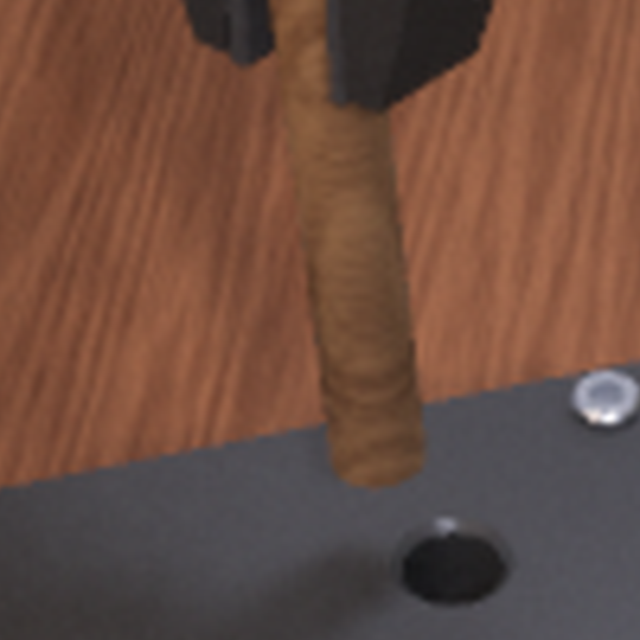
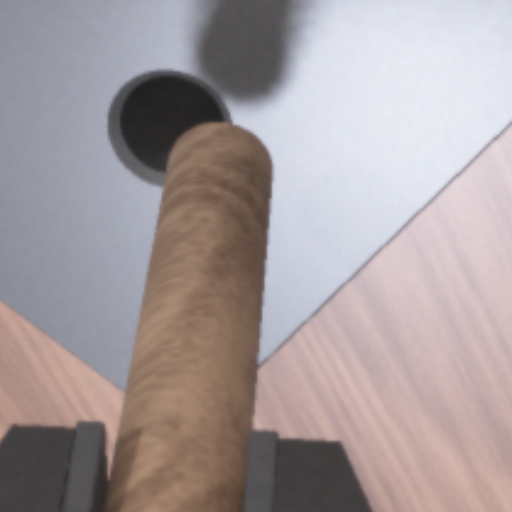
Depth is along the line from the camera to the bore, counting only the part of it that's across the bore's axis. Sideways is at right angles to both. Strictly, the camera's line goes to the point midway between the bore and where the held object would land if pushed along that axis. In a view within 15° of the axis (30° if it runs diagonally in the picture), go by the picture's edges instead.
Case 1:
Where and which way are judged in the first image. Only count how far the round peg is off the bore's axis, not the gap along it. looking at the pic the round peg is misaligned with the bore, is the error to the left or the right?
to the left

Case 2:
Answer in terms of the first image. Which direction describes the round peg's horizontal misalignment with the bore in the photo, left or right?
Left

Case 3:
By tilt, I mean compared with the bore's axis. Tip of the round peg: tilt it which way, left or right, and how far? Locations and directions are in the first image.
3° to the left

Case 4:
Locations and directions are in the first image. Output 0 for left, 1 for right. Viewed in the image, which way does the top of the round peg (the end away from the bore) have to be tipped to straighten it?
1

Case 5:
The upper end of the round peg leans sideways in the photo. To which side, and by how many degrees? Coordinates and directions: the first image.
Left, 3°

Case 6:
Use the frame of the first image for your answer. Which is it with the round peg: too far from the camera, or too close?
Too far from the camera, 2 mm.

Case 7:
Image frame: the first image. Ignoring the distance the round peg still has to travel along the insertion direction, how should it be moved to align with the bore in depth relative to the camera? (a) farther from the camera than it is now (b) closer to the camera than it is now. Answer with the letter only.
b

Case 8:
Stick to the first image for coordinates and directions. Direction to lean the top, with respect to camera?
Toward the camera.
